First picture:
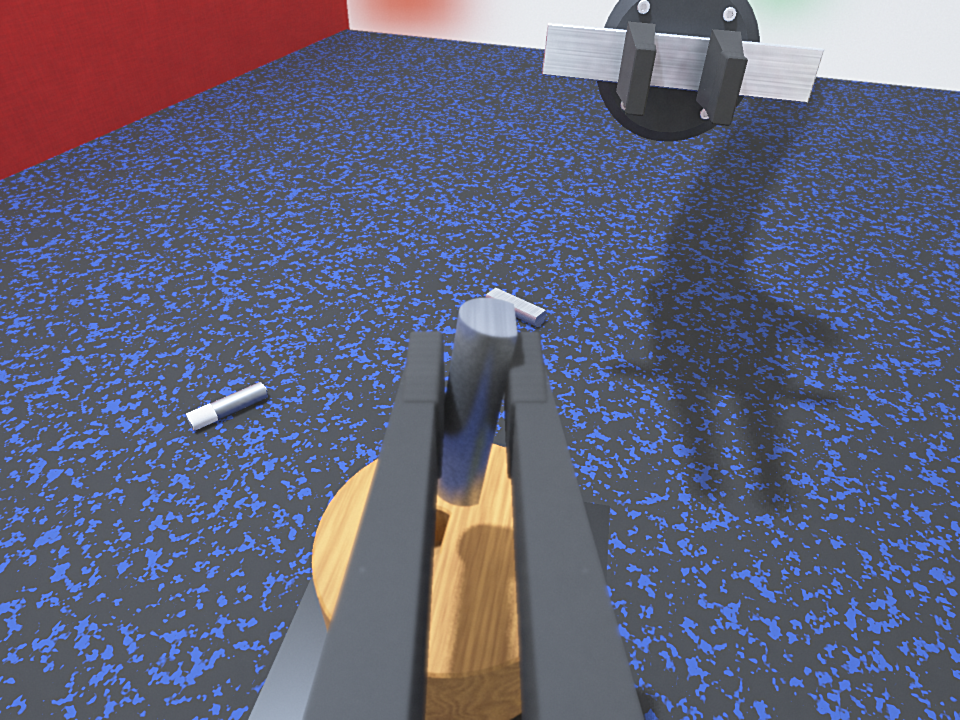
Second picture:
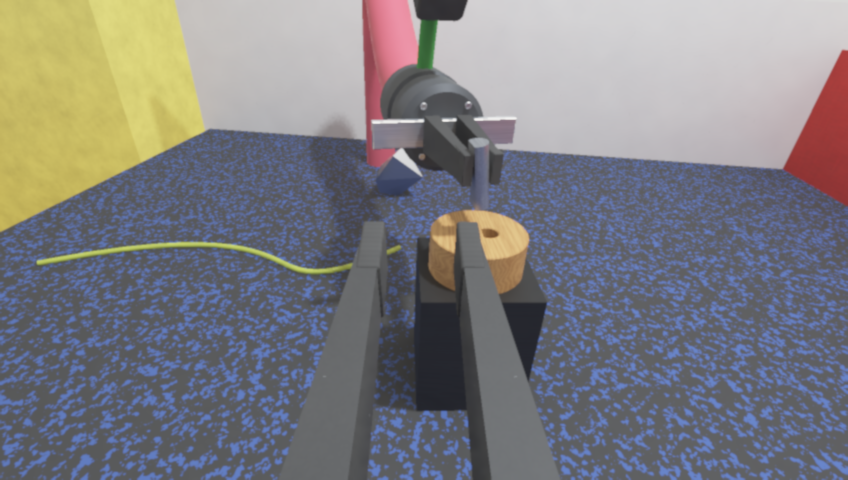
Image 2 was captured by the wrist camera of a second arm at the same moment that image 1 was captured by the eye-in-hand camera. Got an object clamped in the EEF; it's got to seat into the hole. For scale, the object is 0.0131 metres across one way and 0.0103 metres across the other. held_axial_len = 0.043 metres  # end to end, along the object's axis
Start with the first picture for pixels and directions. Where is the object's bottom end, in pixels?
[461, 483]
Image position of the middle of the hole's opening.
[428, 529]
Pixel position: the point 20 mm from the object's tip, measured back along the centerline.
[475, 413]
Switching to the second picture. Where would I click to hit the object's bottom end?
[478, 205]
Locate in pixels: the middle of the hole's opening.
[488, 232]
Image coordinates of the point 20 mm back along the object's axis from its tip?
[478, 177]
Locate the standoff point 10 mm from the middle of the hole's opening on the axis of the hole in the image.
[490, 219]
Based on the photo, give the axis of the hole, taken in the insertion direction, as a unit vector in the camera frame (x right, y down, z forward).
[-0.04, 0.86, 0.51]
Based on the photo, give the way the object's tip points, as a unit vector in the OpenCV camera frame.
[0.09, 0.80, 0.59]
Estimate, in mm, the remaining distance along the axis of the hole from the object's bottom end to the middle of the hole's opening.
19.5 mm
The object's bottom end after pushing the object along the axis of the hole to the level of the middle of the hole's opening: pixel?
[475, 232]
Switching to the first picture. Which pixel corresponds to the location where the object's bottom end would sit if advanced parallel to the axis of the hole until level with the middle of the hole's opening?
[462, 537]
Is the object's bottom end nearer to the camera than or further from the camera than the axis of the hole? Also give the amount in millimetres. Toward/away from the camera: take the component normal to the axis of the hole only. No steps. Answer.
Nearer, 2.7 mm
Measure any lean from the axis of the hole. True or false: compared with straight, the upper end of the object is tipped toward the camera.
False
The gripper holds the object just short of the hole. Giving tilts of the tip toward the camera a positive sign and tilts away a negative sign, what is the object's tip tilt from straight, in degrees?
+4°
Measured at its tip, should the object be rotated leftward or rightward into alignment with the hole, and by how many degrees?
Rightward, 9°
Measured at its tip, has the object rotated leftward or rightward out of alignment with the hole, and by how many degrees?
Leftward, 9°
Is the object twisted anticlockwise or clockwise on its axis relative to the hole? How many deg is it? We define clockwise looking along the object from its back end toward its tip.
Anticlockwise, 11°
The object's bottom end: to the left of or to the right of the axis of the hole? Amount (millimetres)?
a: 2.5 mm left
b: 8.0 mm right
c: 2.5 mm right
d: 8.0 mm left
b
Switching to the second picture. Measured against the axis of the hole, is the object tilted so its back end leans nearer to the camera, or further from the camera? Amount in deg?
Nearer, 7°
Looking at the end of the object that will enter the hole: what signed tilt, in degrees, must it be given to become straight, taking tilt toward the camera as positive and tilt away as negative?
7°
